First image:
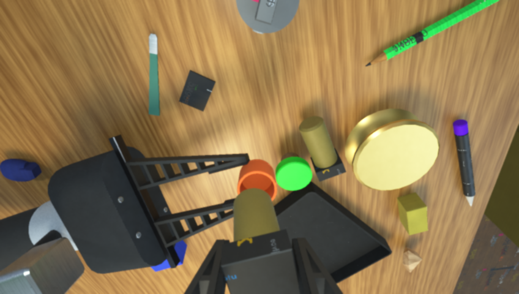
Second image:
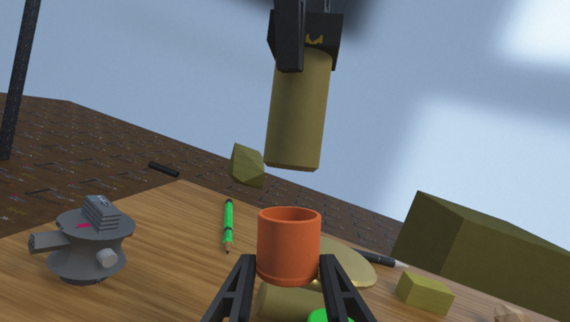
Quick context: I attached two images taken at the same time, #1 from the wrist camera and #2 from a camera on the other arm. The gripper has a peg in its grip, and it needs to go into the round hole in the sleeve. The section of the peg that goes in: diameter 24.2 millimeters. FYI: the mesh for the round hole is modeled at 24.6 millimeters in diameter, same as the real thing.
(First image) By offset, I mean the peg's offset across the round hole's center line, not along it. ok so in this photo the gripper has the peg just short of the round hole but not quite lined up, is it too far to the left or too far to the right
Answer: too far to the left
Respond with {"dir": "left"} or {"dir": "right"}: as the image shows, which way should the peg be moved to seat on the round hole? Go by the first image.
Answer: {"dir": "right"}
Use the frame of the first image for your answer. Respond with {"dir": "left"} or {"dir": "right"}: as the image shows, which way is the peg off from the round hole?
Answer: {"dir": "left"}
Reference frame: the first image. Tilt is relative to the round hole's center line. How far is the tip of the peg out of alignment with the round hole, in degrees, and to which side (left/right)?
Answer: 5 degrees, left
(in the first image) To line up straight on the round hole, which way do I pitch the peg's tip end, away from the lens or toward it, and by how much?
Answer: Away from the lens, 3°
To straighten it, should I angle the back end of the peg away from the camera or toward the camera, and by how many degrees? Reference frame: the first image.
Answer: Toward the camera, 3 degrees
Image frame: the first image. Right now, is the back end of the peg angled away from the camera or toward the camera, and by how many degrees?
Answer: Away from the camera, 3 degrees
